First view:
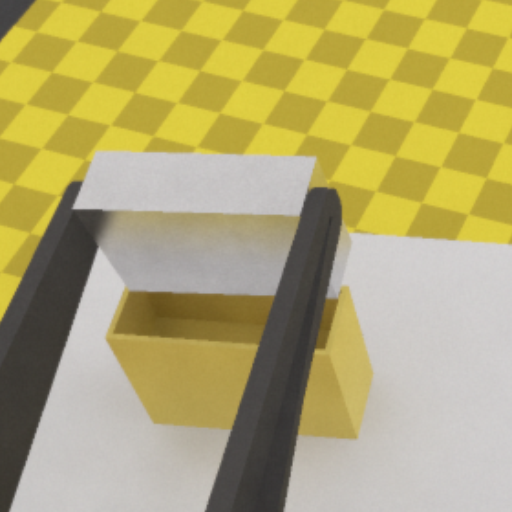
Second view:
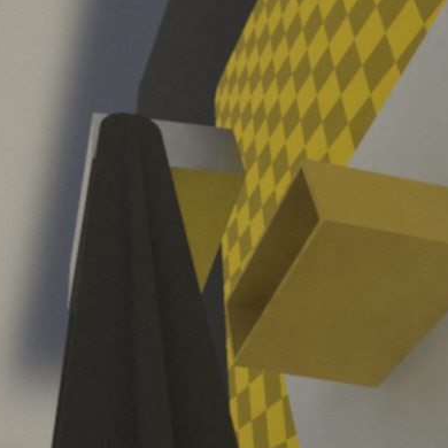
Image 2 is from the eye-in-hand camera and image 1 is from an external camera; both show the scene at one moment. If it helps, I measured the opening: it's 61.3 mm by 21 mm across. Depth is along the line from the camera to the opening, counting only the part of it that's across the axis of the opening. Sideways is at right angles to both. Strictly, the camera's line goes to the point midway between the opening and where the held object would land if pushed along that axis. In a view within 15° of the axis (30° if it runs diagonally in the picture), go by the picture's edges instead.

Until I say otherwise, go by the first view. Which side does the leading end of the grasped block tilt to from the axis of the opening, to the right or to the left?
Right
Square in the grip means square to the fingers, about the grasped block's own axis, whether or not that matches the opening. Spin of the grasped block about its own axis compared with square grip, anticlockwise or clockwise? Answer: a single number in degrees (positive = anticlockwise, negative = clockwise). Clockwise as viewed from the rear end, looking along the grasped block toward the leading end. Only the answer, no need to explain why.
0
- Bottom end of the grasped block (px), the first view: (241, 266)
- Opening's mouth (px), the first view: (228, 311)
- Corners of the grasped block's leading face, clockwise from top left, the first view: (149, 235), (352, 241), (337, 298), (129, 290)
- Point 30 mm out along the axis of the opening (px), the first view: (201, 247)
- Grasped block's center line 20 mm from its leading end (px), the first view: (218, 223)
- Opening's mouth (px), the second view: (265, 268)
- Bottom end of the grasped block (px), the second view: (210, 232)
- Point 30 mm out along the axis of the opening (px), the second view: (166, 250)
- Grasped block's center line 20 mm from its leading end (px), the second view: (141, 225)
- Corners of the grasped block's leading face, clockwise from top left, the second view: (233, 128), (246, 174), (190, 322), (183, 274)
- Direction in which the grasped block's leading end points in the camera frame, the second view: [0.99, 0.10, 0.10]
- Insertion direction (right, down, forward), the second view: [0.98, 0.19, 0.12]
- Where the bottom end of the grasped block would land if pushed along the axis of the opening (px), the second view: (274, 244)
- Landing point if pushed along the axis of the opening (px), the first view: (257, 306)
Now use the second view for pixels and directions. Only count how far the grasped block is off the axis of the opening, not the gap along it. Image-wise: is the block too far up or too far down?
Too far up
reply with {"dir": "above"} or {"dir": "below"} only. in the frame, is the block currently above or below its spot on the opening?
{"dir": "above"}
